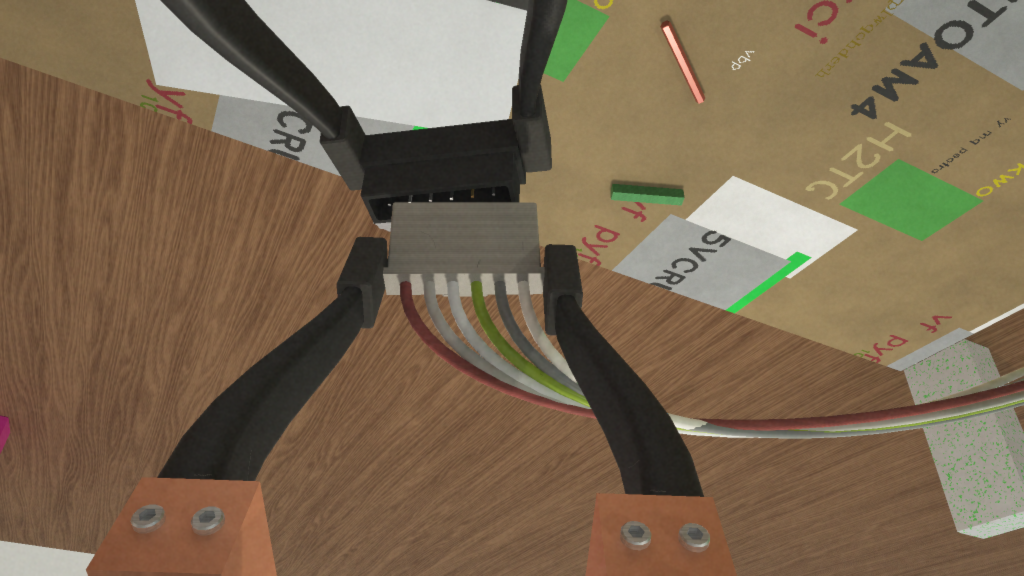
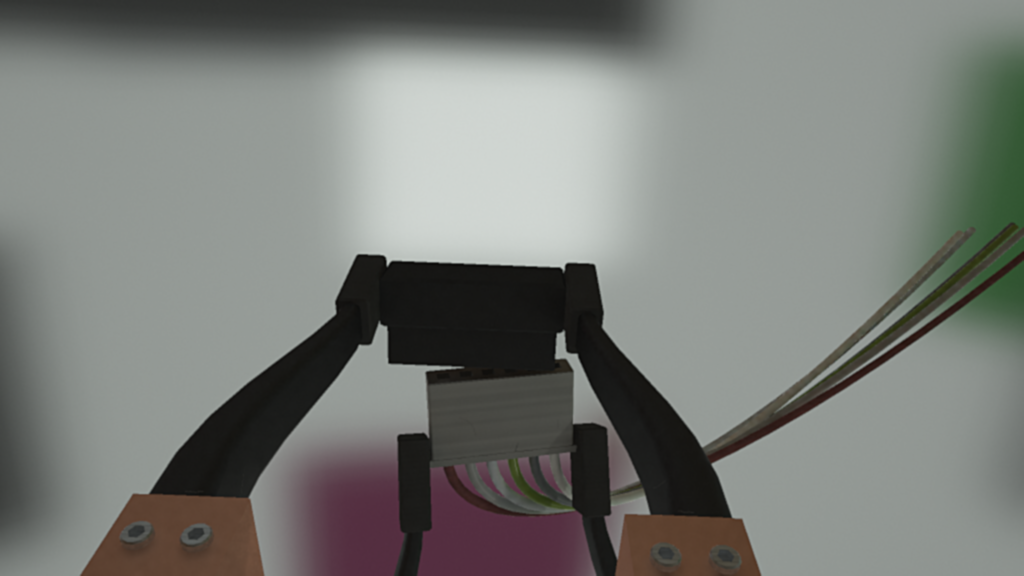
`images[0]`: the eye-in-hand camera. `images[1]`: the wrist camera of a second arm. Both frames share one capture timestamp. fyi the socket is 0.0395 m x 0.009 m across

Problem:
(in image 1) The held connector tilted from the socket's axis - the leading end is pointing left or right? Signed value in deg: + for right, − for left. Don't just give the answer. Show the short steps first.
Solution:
Leading end at (465, 212)
20 mm back along its center line: (464, 270)
If it were straight, that would be at (460, 270)
The difference has a component of 3.9 px right
At about 3.87 px/mm, that's 3.9 / 3.87 = 1.0 mm
Its back end leans asin(1.0 / 20) = 3° that way, so its leading end points left
Final answer: -3
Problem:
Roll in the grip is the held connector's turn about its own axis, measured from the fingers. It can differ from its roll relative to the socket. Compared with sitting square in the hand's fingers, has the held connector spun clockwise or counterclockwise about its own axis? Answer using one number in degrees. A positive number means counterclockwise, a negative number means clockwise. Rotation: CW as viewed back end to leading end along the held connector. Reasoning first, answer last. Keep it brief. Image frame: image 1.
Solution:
Across its leading end, its midline runs from (394, 212) to (535, 212)
Square in the fingers, that would run from (394, 212) to (535, 212)
So it's rolled about 0°
Final answer: 0
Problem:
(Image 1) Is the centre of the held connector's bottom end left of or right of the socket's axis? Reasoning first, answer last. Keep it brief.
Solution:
Leading end at (465, 212), socket at (440, 203)
Gap along the axis ≈ 3.6 mm
Pushed straight in, it lands at (466, 202)
Its miss has a component of 25.4 px right
Scale that way ≈ 3.6 px/mm
Offset = 25.4 / 3.6 = 7.1 mm
Final answer: Right
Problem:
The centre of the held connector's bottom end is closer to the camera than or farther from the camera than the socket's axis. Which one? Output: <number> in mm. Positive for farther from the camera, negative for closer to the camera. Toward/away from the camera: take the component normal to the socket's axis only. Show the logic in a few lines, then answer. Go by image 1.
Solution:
Image 1: leading end at (465, 212), socket at (440, 203)
Image 2: leading end at (499, 370), socket at (472, 358)
Let g be the gap along the axis, d the offset away from image 1's camera, and s the offset to the right in image 1
s ≈ 7.1 mm
In image 1 it looks 1.6 mm out along the axis: 0.74 g + 0.67 d - 0.02 s = 1.6
In image 2 it looks 3.2 mm out along the axis: 0.91 g - 0.41 d - 0.1 s = 3.2
Solving: g = 3.7 mm, d = -1.4 mm
Final answer: -1.4
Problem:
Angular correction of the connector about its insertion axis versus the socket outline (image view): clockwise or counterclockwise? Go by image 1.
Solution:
counterclockwise
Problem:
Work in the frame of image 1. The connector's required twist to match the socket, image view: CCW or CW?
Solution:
CCW
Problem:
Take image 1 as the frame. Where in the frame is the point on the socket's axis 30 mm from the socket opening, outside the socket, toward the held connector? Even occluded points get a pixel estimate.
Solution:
(431, 290)
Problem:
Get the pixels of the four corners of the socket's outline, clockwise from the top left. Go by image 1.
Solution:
(367, 199), (507, 185), (512, 207), (377, 220)
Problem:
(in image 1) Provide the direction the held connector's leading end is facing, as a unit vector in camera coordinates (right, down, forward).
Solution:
[-0.03, -0.81, 0.59]
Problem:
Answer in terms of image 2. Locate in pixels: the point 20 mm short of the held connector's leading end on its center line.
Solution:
(500, 436)
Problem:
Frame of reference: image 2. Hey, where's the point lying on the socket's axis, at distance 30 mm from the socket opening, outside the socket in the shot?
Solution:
(470, 456)
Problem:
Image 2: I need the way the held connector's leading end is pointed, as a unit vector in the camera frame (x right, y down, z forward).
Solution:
[-0.01, -0.94, -0.33]
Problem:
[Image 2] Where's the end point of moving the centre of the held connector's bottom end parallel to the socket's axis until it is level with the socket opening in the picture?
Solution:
(500, 358)
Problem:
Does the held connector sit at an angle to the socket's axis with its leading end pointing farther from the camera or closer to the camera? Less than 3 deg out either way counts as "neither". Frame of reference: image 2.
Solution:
neither
